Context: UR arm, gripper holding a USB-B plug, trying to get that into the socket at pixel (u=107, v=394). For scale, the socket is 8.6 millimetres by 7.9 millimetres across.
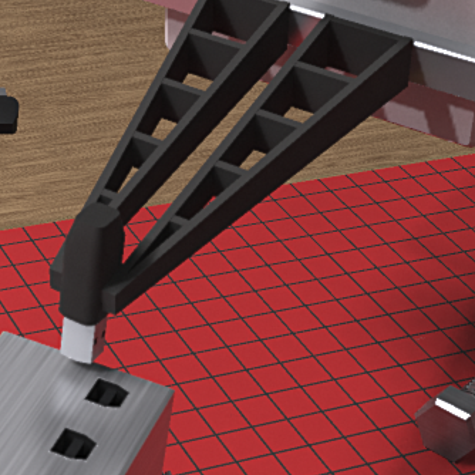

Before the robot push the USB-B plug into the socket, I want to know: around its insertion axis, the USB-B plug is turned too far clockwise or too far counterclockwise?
Too far clockwise
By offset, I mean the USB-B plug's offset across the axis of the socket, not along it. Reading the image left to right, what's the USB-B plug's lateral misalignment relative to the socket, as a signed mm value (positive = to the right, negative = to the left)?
-7 mm
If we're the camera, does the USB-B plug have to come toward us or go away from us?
toward us
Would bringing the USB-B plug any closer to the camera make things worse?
No
